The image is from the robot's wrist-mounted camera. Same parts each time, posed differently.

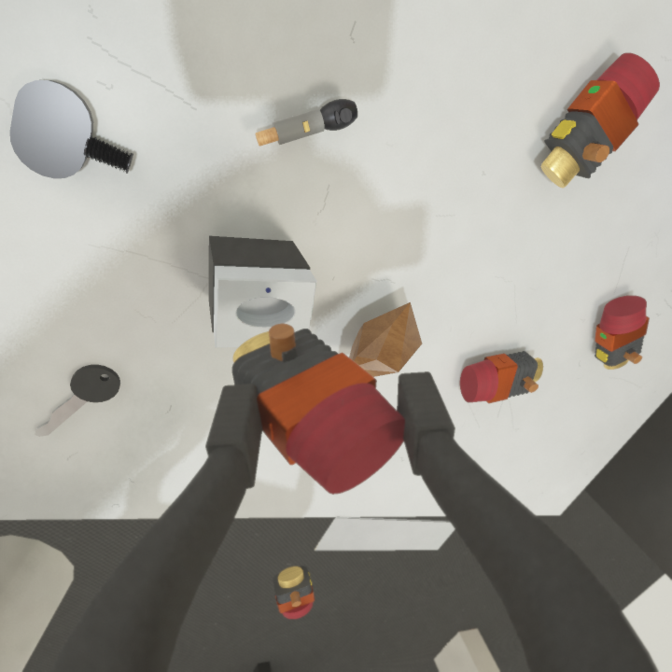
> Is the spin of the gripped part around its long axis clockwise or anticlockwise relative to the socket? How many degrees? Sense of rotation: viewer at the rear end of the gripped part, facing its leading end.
12° anticlockwise
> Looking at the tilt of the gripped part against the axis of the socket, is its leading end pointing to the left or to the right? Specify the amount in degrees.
20° left
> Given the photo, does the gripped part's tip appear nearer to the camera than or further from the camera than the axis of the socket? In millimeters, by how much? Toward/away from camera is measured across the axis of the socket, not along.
2 mm nearer
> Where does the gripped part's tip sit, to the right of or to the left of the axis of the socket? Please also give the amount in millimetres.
6 mm left
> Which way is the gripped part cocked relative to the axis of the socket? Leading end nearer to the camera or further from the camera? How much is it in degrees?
8° nearer
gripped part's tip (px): (259, 346)
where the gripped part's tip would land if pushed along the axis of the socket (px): (250, 313)
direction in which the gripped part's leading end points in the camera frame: [-0.62, -0.48, 0.62]

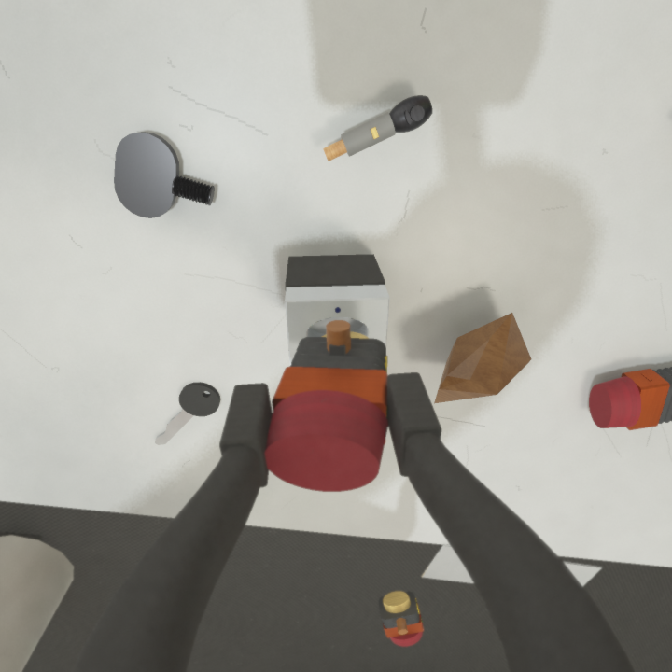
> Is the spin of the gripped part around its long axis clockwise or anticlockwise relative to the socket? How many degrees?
2° anticlockwise
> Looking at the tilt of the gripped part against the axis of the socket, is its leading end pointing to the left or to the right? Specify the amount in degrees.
11° right
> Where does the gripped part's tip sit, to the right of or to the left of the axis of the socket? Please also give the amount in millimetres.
2 mm right
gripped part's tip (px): (345, 343)
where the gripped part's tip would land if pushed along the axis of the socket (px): (343, 333)
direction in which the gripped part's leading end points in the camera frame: [0.13, -0.50, 0.85]

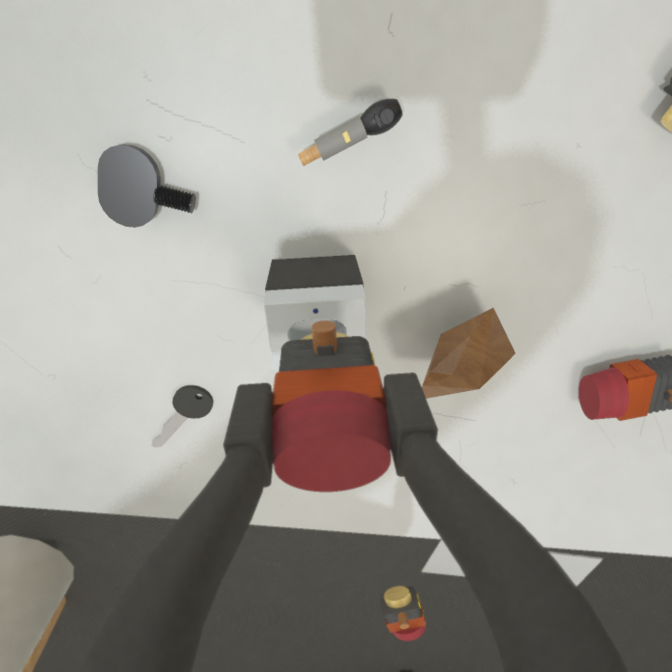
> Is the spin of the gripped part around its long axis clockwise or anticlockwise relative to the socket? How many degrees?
0°
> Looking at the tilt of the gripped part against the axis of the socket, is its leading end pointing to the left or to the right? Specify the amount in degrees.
0°
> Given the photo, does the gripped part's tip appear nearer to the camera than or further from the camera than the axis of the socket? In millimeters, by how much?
2 mm nearer
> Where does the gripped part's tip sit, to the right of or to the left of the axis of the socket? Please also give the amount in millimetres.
2 mm right
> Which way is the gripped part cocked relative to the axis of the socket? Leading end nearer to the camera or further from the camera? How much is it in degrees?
0°
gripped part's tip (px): (324, 344)
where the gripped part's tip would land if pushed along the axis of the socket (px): (324, 329)
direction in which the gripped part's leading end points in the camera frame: [-0.06, -0.50, 0.86]

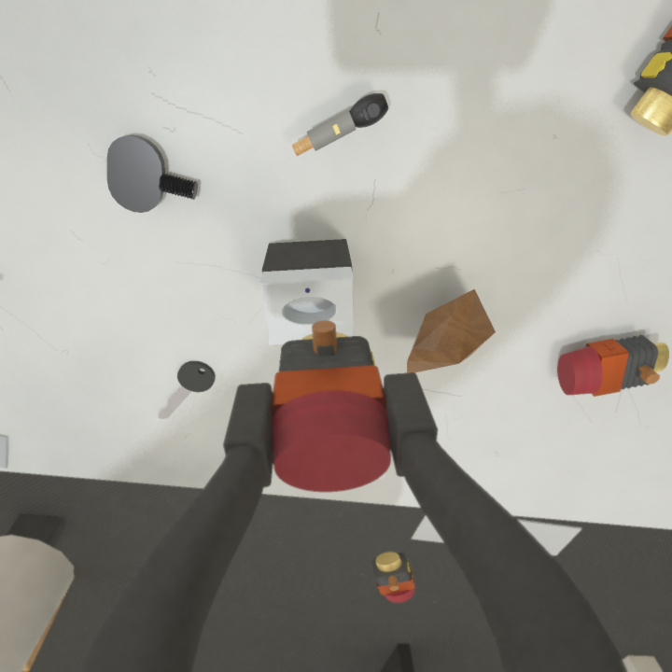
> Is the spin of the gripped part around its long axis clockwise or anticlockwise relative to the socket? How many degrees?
0°
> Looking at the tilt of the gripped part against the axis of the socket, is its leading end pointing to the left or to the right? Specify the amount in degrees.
0°
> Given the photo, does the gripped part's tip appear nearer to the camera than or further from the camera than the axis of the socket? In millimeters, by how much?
2 mm nearer
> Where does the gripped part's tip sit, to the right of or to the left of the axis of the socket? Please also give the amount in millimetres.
5 mm right
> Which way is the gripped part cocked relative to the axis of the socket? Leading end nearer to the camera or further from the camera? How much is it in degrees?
2° further
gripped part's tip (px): (324, 344)
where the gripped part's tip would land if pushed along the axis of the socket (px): (323, 306)
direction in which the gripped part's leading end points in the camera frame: [-0.06, -0.50, 0.86]

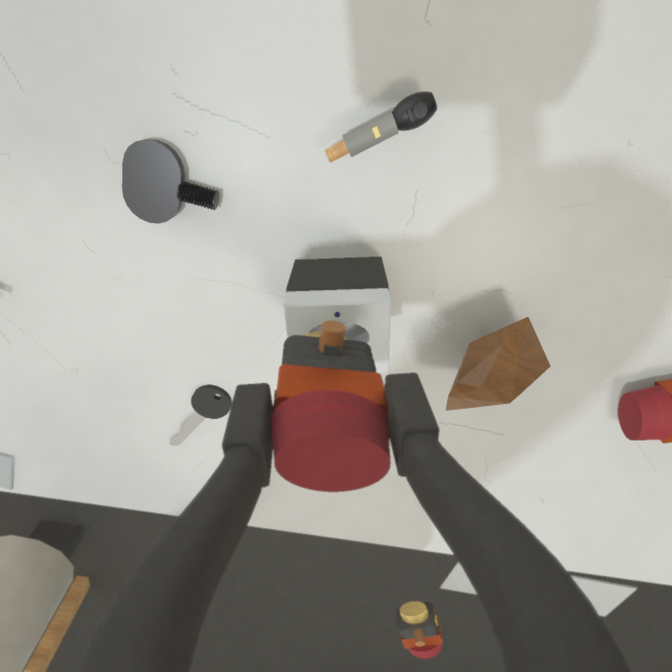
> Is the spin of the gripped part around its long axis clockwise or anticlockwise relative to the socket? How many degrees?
11° clockwise
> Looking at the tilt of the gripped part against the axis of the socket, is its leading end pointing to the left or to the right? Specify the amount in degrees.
4° left
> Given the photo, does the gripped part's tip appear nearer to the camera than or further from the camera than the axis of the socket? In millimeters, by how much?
1 mm further
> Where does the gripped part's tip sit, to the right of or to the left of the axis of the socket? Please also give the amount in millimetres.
4 mm left
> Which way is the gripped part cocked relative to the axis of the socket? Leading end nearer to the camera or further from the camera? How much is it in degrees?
0°
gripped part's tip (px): (325, 344)
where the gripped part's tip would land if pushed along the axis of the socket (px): (325, 339)
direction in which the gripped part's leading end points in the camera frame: [-0.06, -0.50, 0.86]

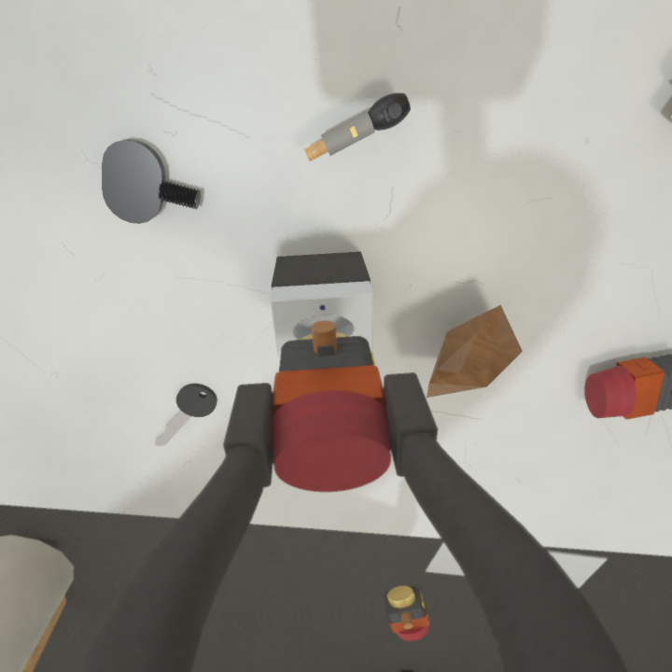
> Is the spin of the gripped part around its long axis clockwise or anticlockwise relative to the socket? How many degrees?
0°
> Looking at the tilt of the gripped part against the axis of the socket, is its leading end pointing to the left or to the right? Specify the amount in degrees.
0°
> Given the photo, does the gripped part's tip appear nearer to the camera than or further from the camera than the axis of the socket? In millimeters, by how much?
0 mm
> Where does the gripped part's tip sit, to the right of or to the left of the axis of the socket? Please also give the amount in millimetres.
0 mm
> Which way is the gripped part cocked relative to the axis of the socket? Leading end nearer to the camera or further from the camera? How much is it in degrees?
0°
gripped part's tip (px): (324, 344)
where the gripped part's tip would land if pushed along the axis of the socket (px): (324, 330)
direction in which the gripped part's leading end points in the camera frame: [-0.06, -0.50, 0.86]

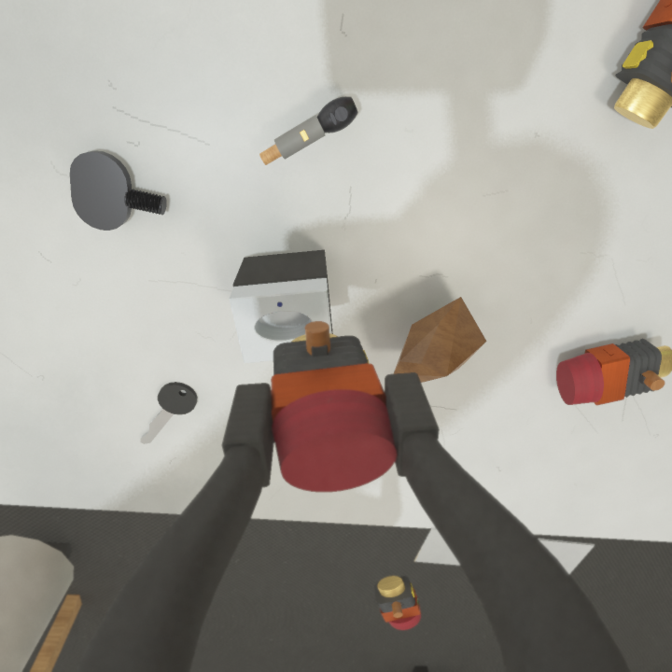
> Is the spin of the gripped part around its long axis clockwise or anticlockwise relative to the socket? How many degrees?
2° clockwise
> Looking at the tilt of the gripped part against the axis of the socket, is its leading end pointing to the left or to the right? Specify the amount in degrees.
5° left
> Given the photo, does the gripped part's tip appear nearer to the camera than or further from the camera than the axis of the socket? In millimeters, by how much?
3 mm nearer
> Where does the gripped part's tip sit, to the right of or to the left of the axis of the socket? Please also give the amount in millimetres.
12 mm right
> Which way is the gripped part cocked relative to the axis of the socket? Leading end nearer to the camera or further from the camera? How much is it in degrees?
1° further
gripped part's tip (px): (315, 345)
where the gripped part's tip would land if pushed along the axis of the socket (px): (314, 321)
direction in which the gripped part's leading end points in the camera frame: [-0.15, -0.49, 0.86]

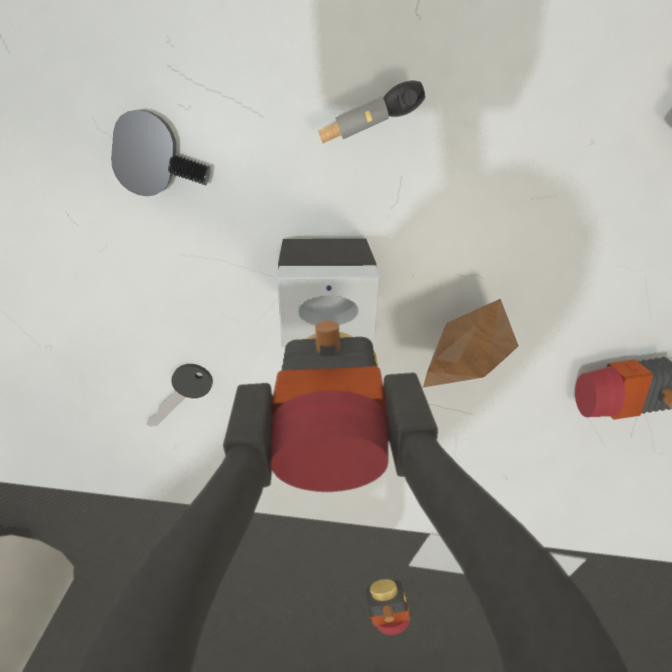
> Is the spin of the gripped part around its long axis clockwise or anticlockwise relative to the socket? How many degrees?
3° anticlockwise
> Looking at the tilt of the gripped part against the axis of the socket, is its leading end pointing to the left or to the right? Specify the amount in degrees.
2° right
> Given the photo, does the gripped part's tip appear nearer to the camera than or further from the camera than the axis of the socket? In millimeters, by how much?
5 mm further
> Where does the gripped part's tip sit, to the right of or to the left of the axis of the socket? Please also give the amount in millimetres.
1 mm left
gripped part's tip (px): (329, 344)
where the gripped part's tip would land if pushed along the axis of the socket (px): (328, 324)
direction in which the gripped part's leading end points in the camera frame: [-0.01, -0.50, 0.86]
